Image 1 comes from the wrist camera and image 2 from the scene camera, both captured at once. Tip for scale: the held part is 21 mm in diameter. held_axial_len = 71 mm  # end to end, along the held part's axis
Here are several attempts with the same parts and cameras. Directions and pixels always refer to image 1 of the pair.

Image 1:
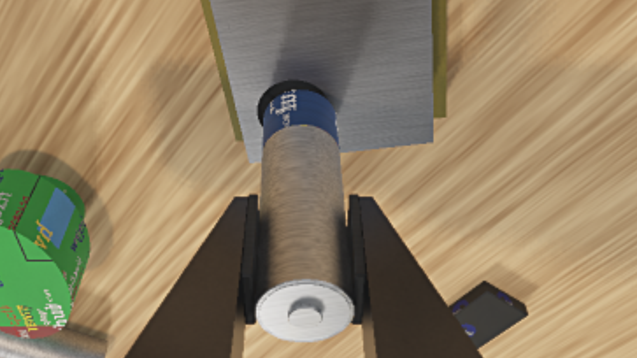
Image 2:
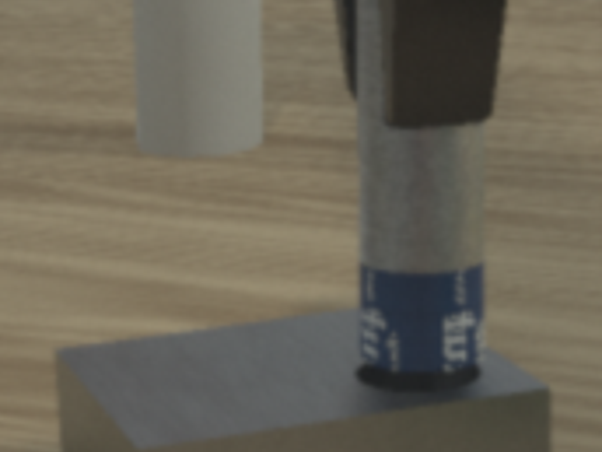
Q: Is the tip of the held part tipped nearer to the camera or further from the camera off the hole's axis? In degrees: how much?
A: nearer, 1 deg
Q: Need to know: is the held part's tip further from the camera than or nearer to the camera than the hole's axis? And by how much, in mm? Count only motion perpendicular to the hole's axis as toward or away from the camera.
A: further, 1.2 mm
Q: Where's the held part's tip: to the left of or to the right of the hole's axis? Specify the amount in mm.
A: right, 1.8 mm
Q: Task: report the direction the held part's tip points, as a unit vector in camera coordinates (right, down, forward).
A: [-0.02, -0.67, 0.74]

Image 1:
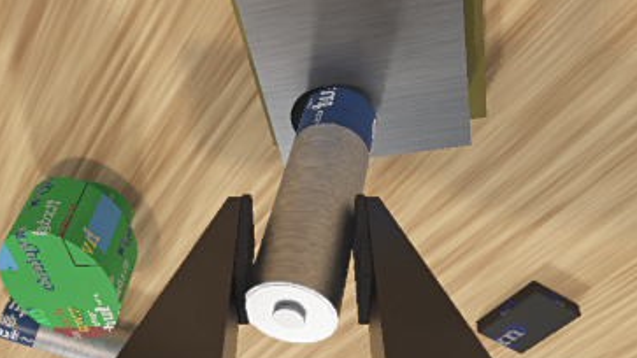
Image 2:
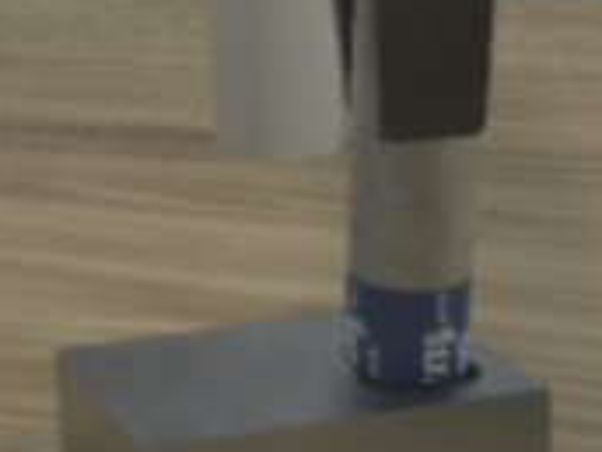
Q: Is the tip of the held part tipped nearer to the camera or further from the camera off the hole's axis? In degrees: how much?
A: nearer, 3 deg
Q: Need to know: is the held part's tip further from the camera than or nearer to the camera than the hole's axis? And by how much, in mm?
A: nearer, 1.5 mm
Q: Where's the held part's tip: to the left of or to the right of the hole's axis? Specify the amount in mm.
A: right, 3.6 mm
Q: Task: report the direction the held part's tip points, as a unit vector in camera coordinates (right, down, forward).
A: [0.19, -0.69, 0.70]

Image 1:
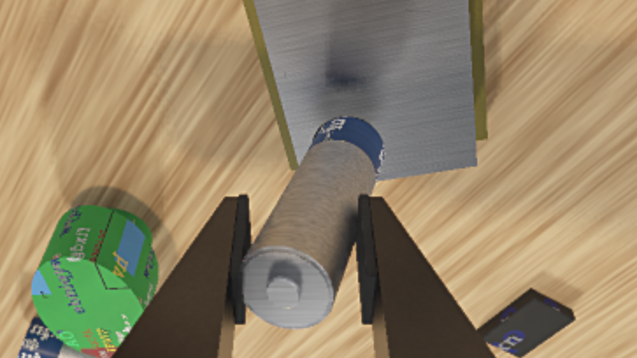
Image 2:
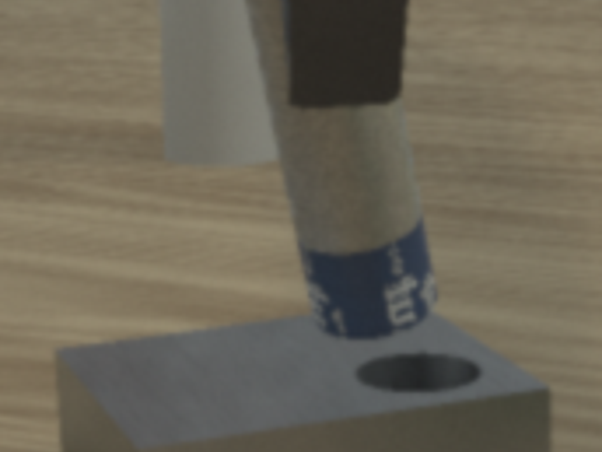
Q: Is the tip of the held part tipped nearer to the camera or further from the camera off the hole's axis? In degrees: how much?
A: further, 12 deg
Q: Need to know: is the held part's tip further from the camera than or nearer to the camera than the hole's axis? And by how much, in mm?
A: nearer, 6.8 mm
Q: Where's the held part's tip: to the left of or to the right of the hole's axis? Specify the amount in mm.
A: right, 1.0 mm
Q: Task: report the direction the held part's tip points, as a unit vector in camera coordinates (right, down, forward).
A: [0.25, -0.48, 0.84]

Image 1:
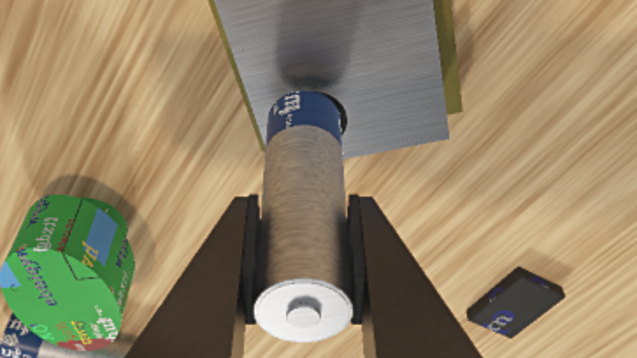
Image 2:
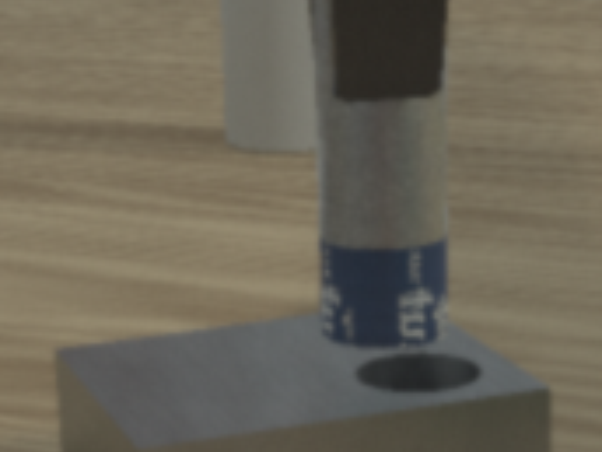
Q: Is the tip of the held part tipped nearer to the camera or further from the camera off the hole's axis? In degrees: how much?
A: nearer, 1 deg
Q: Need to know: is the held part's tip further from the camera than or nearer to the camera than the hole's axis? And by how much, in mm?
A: nearer, 5.8 mm
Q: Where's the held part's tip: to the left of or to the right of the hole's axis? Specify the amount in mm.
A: left, 2.4 mm
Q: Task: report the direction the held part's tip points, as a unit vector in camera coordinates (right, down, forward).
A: [0.00, -0.67, 0.74]

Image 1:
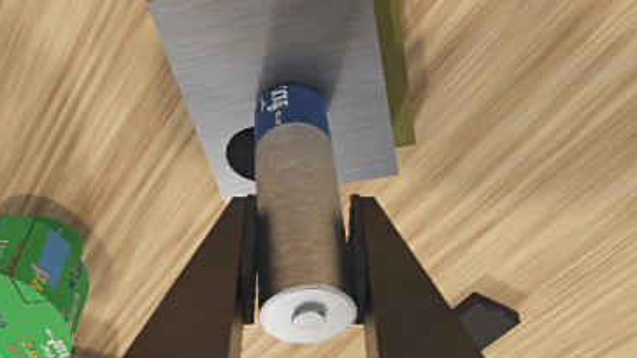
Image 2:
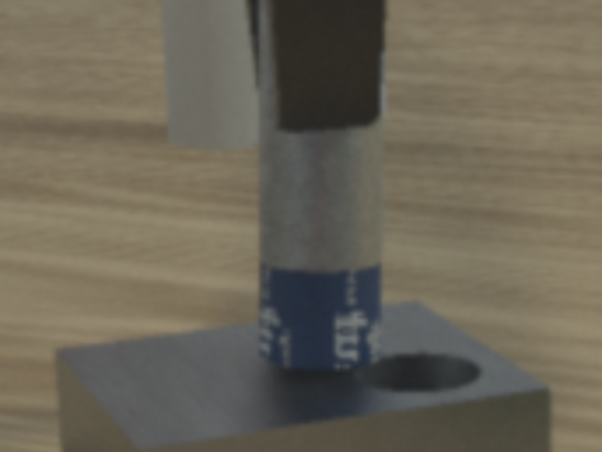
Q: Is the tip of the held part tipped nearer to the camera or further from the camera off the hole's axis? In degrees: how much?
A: nearer, 3 deg
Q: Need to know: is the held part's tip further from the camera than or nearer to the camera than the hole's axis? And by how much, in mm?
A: nearer, 16.0 mm
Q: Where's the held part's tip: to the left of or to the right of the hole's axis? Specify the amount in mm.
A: right, 8.1 mm
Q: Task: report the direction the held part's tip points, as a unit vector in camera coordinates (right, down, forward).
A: [-0.07, -0.70, 0.71]
